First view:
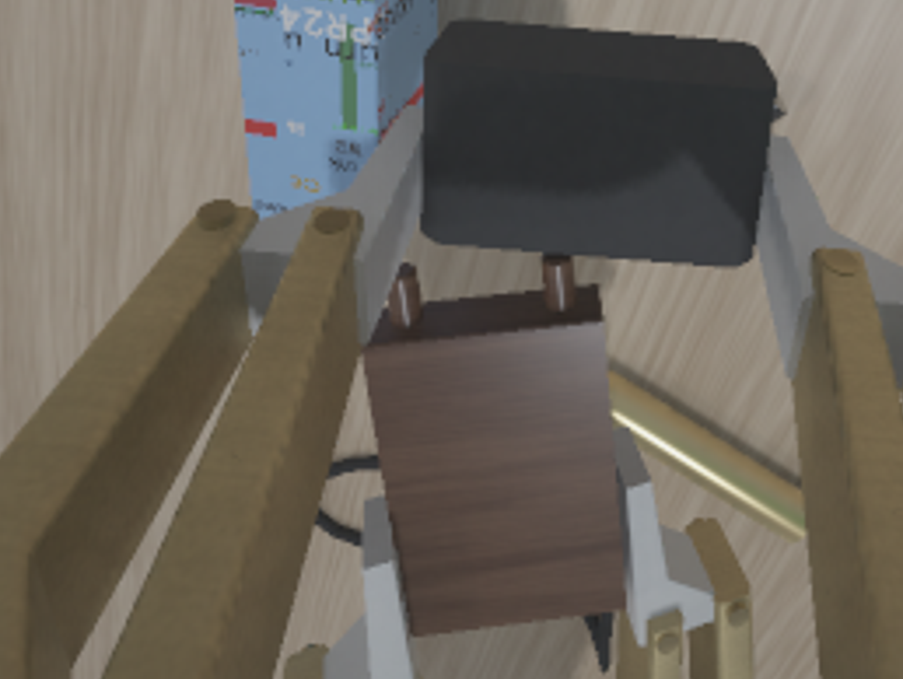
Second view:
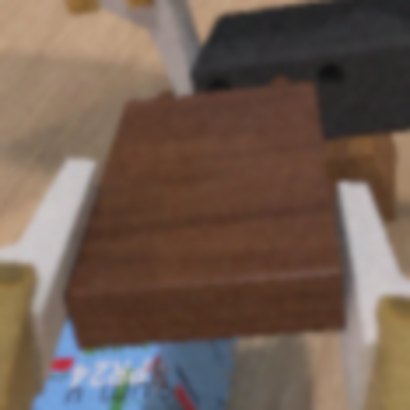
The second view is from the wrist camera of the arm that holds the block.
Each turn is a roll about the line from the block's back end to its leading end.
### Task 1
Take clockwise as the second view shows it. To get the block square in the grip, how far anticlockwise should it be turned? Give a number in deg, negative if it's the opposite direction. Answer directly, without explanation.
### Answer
-12
